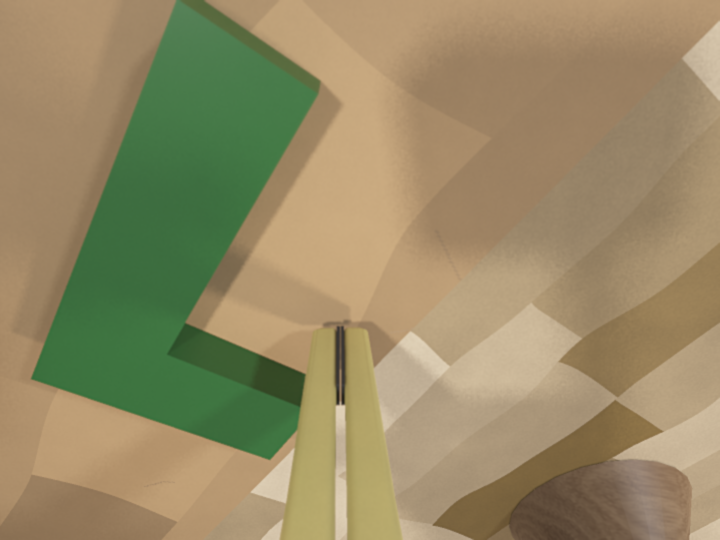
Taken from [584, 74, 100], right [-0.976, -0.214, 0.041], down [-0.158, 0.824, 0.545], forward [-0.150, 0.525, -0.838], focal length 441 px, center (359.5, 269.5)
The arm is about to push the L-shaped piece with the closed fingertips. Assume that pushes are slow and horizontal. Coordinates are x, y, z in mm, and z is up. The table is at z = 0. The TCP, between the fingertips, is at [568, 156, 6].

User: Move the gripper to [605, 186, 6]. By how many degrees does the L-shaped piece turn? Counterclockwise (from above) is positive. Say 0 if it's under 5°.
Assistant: -26

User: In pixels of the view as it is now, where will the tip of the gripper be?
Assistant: [200, 394]

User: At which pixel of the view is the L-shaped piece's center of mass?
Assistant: [183, 299]

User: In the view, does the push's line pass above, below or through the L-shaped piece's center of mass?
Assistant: Below it

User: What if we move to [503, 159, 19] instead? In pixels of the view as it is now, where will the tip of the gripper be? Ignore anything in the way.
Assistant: [562, 407]

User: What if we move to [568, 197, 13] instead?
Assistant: [315, 447]

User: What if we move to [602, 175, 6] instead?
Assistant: [210, 368]

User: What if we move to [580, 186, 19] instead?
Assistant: [277, 438]
